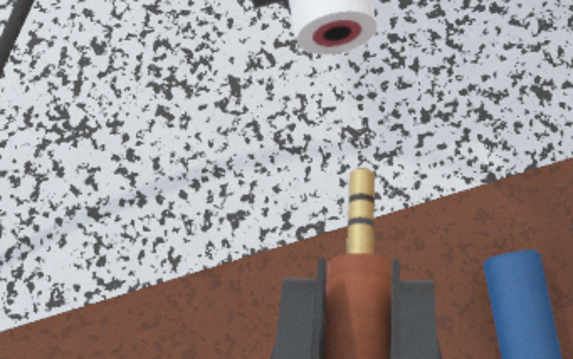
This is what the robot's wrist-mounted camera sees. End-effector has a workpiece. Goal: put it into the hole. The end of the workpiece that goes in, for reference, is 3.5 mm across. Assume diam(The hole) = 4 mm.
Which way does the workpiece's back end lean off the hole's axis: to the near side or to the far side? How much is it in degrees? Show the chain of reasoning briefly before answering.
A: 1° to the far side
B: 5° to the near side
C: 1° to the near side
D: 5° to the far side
If it were straight, the workpiece would be seen about 67° from end-on
It's seen about 62° from end-on
Its back end leans 67 - 62 = 5° to the near side, so its leading end points to the far side
So: B
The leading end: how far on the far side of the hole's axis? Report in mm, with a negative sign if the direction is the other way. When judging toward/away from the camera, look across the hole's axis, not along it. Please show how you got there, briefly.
Leading end at (362, 171), hole at (337, 33)
Gap along the axis ≈ 17.7 mm
Pushed straight in, it lands at (337, 60)
Its miss has a component of 26.6 px to the far side
Scale that way ≈ 3.45 px/mm
Offset = 26.6 / 3.45 = 7.7 mm
So: +7.7
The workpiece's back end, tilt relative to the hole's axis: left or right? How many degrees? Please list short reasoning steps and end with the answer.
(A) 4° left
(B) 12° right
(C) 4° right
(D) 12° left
Leading end at (362, 171)
20 mm back along its center line: (358, 309)
If it were straight, that would be at (393, 310)
The difference has a component of 32.9 px left
At about 7.74 px/mm, that's 32.9 / 7.74 = 4.3 mm
Its back end leans asin(4.3 / 20) = 12° that way, so its leading end points right
So: D
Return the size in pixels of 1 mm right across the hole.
7.3
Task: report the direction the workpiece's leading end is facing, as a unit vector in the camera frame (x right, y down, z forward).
[0.02, -0.87, 0.49]
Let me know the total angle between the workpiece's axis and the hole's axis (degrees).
14°
